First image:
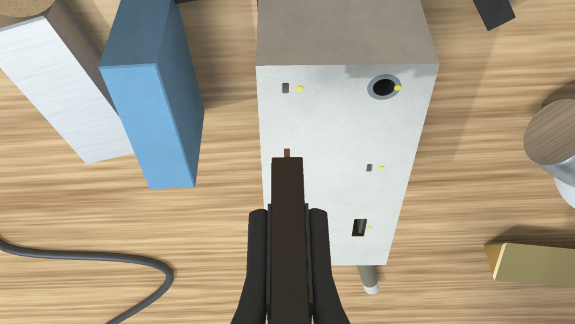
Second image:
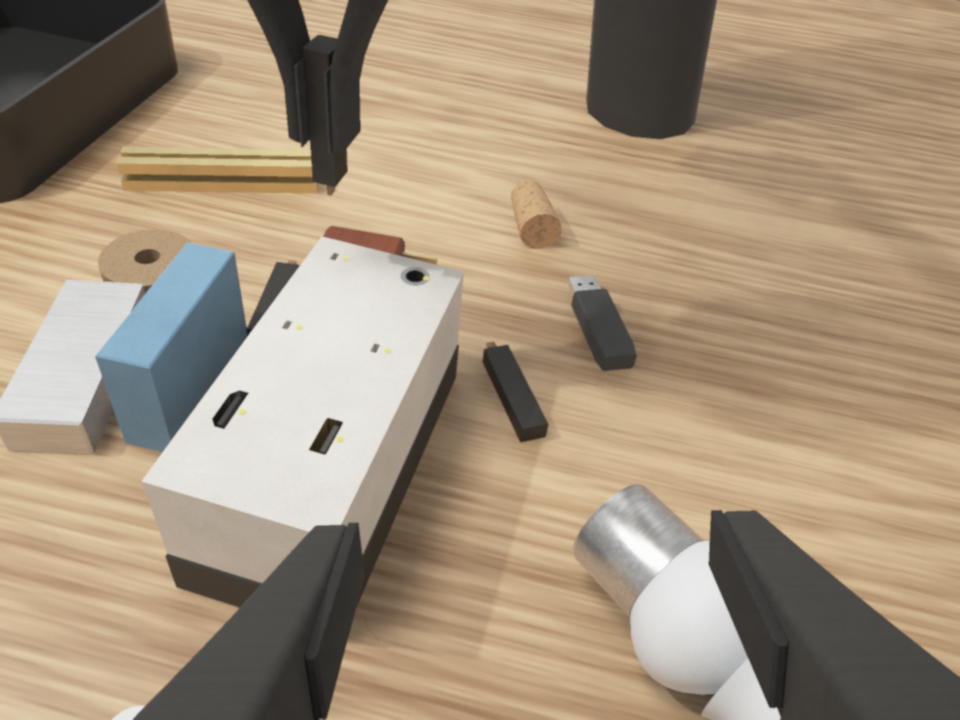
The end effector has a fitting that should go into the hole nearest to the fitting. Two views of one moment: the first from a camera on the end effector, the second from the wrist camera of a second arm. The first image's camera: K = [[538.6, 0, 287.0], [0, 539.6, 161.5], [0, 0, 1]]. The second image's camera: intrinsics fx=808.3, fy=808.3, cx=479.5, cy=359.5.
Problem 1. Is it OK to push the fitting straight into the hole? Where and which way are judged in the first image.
Yes. It's lined up and straight, so slide it straight in.
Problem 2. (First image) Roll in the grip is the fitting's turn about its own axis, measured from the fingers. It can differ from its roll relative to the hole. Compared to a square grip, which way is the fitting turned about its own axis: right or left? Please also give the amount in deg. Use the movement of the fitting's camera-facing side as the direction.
0.0°
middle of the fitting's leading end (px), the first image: [286, 152]
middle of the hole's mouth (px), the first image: [285, 88]
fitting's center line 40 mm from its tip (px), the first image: [289, 290]
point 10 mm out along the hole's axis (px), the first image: [286, 111]
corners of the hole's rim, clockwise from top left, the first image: [282, 83], [289, 83], [289, 93], [282, 93]
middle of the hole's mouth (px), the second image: [334, 256]
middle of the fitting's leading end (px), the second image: [331, 192]
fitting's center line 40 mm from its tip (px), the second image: [325, 74]
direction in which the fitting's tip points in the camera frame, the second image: [-0.08, 0.71, 0.70]
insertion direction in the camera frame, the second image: [-0.08, 0.71, 0.70]
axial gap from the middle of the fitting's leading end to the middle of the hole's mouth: 25.6 mm
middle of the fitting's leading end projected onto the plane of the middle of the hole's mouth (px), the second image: [334, 256]
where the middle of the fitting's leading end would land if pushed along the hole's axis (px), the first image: [285, 88]
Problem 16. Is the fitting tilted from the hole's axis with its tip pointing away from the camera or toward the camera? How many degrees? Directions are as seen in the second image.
0.0°
